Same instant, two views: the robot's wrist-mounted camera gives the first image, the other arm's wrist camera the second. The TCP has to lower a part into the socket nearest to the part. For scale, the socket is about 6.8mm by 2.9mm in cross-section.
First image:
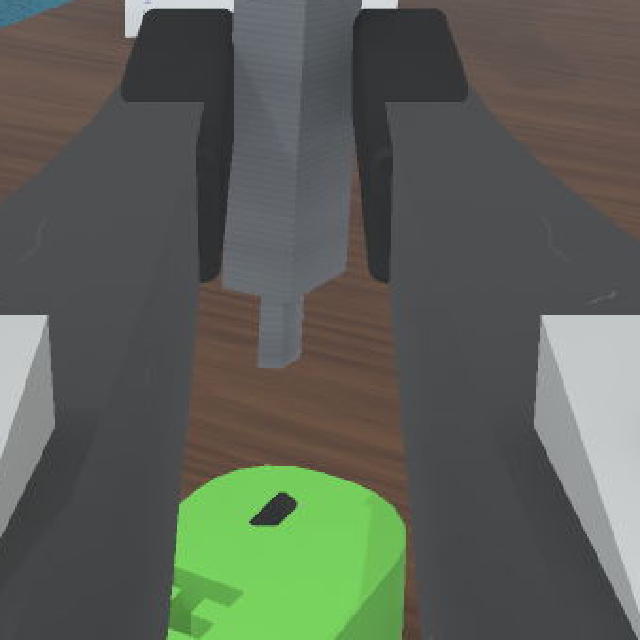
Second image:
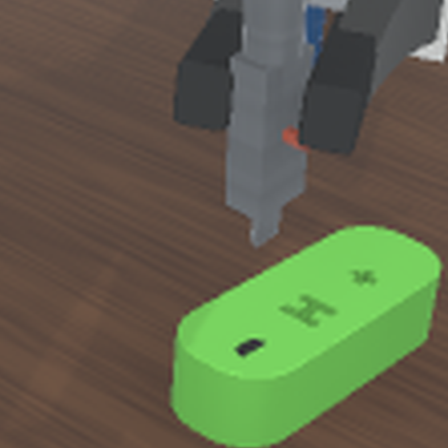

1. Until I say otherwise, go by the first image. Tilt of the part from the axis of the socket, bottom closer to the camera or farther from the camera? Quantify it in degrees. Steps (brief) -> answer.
Bottom at (281, 360)
30 mm back along its center line: (297, 50)
If it were straight, that would be at (285, 59)
The difference has a component of 11.9 px farther from the camera
At about 3.13 px/mm, that's 11.9 / 3.13 = 3.8 mm
Its top leans asin(3.8 / 30) = 7° that way, so its bottom points closer to the camera
=> closer, 7°
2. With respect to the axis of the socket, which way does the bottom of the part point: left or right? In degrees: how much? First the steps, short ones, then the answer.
Bottom at (281, 360)
30 mm back along its center line: (297, 50)
If it were straight, that would be at (285, 59)
The difference has a component of 12.0 px right
At about 11.04 px/mm, that's 12.0 / 11.04 = 1.1 mm
Its top leans asin(1.1 / 30) = 2° that way, so its bottom points left
=> left, 2°
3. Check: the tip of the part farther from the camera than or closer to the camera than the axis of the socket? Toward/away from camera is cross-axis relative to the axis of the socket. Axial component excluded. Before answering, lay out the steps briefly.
The first image: bottom at (281, 360), socket at (276, 510)
The second image: bottom at (262, 237), socket at (249, 346)
Let g be the gap along the axis, d the offset away from the first image's camera, and s the offset to the right in the first image
s ≈ 0.3 mm
In the first image it looks 13.8 mm out along the axis: 0.83 g + 0.55 d = 13.8
In the second image it looks 18.3 mm out along the axis: 0.83 g - 0.56 d + 0.07 s = 18.3
Solving: g = 19.3 mm, d = -4.0 mm
=> closer
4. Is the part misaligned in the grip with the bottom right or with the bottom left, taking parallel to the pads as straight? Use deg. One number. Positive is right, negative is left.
-3
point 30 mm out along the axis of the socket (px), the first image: (279, 240)
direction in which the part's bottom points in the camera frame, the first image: [-0.05, 0.98, 0.19]
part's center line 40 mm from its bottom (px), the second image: (273, 25)
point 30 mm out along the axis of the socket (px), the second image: (267, 193)
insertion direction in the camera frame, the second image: [-0.09, 0.84, 0.54]
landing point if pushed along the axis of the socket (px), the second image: (251, 333)
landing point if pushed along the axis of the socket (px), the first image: (279, 534)
